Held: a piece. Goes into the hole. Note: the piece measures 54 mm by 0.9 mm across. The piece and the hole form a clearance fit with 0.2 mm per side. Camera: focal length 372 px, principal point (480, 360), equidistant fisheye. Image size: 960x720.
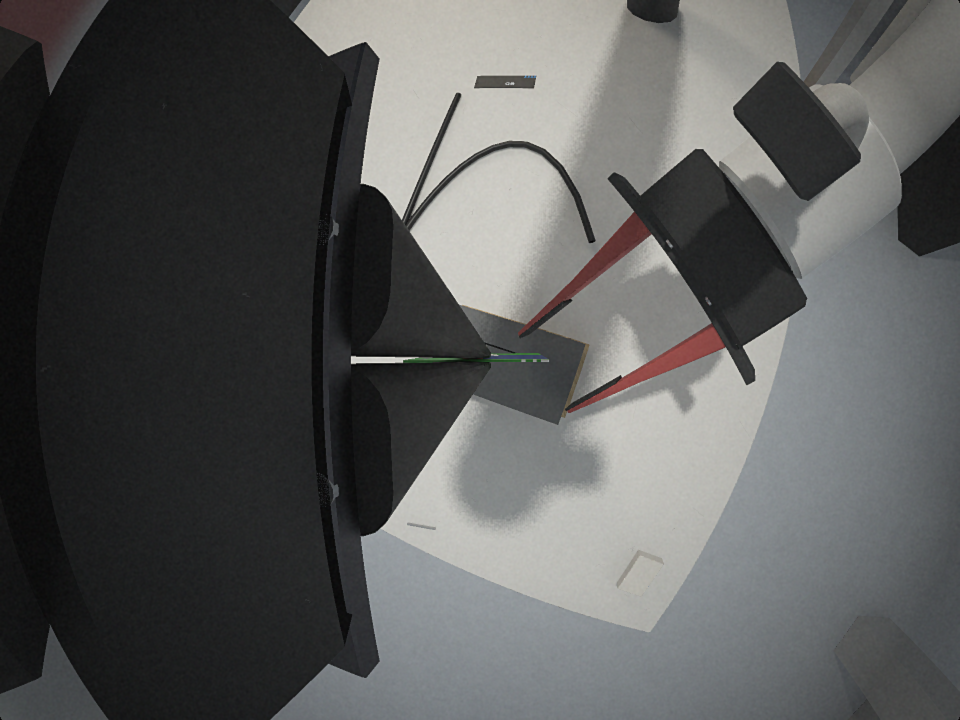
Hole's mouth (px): (484, 343)
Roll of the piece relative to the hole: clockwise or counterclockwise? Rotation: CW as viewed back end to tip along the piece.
Counterclockwise
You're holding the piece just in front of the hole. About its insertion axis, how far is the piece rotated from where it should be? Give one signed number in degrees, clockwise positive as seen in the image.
-18°
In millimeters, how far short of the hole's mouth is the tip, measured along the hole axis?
Can't tell exactly from nearly end-on: roughly 35 to 63 mm. A look from the side would help.
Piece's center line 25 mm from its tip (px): (488, 355)
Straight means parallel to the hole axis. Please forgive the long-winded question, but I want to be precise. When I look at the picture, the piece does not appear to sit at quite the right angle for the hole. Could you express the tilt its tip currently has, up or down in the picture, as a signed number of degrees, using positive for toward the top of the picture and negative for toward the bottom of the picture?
+3°
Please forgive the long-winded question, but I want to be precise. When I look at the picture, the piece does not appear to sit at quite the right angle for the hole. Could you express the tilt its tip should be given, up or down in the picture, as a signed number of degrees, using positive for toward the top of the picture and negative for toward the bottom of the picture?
-3°
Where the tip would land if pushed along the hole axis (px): (507, 355)
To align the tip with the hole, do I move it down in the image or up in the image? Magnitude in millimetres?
8.7 mm up
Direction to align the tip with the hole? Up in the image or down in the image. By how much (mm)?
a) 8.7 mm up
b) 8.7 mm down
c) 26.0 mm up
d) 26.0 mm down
a
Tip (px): (492, 354)
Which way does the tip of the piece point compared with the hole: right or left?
Left
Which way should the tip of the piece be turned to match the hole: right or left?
Right
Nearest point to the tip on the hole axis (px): (465, 339)
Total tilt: 9 degrees
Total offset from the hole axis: 18.9 mm
